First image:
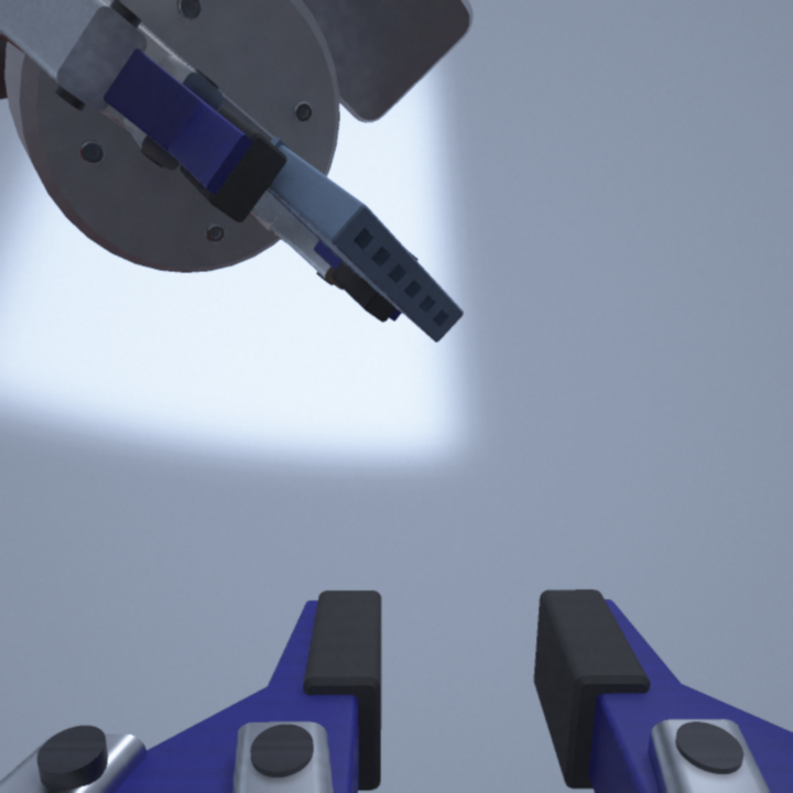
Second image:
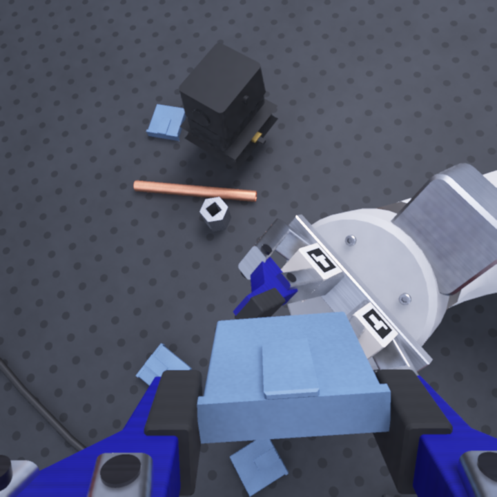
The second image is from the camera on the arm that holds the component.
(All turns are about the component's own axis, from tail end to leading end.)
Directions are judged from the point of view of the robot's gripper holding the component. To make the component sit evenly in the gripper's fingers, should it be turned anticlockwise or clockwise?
clockwise
